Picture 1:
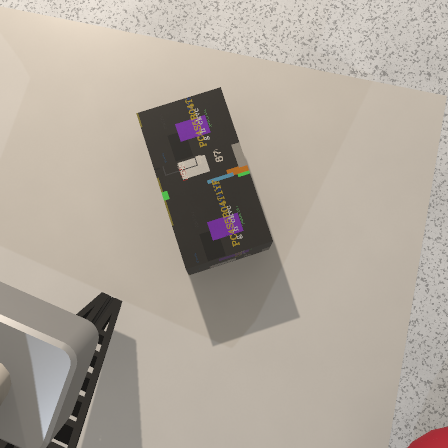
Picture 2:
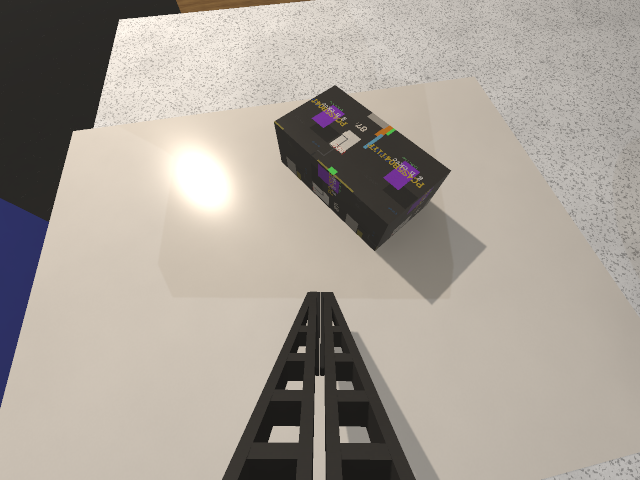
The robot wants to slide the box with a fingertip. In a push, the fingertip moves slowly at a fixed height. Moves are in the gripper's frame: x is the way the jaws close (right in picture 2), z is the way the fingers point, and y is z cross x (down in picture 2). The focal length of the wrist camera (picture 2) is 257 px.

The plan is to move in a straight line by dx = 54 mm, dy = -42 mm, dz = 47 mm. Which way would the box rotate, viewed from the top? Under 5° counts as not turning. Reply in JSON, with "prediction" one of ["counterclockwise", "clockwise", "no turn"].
{"prediction": "counterclockwise"}

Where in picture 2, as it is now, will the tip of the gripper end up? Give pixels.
(417, 183)
